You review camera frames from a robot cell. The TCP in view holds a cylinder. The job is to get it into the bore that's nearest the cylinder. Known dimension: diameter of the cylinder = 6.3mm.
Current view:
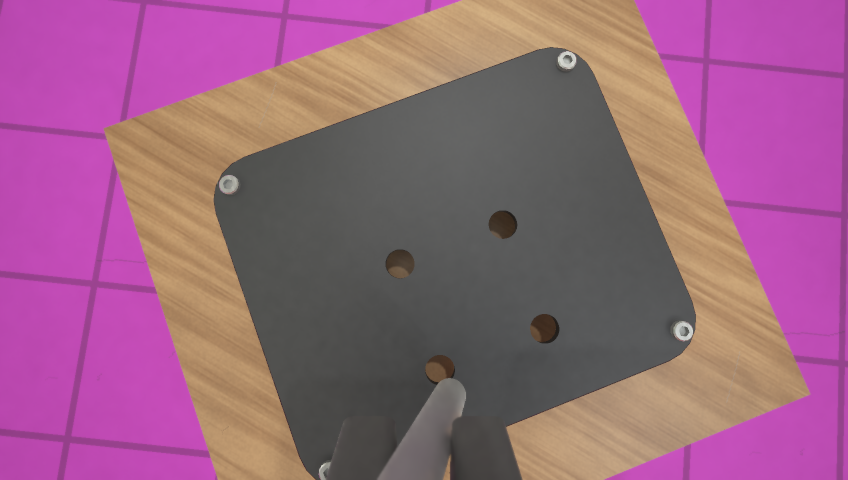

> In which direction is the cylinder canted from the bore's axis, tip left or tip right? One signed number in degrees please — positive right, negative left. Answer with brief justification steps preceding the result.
Tip at [450, 393]
30 mm back along its center line: [423, 455]
If it were straight, that would be at [469, 470]
The difference has a component of 42.0 px left
At about 8.03 px/mm, that's 42.0 / 8.03 = 5.2 mm
Its back end leans asin(5.2 / 30) = 10° that way, so its tip points right
Answer: 10
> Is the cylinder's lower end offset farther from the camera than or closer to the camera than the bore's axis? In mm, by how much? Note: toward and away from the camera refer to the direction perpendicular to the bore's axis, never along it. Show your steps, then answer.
Tip at [450, 393], bore at [440, 370]
Gap along the axis ≈ 7.2 mm
Pushed straight in, it lands at [448, 383]
Its miss has a component of 14.7 px farther from the camera
Scale that way ≈ 4.64 px/mm
Offset = 14.7 / 4.64 = 3.2 mm
Answer: farther, 3.2 mm
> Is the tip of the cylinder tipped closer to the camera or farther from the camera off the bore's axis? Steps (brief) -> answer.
Tip at [450, 393]
30 mm back along its center line: [423, 455]
If it were straight, that would be at [469, 470]
The difference has a component of 23.4 px closer to the camera
At about 8.35 px/mm, that's 23.4 / 8.35 = 2.8 mm
Its back end leans asin(2.8 / 30) = 5° that way, so its tip points farther from the camera
Answer: farther
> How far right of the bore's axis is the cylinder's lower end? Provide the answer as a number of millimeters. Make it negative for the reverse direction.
1.1
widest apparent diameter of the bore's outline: 30 px
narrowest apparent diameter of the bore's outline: 29 px
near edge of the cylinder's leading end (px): [448, 381]
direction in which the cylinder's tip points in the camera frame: [0.18, 0.13, 0.97]
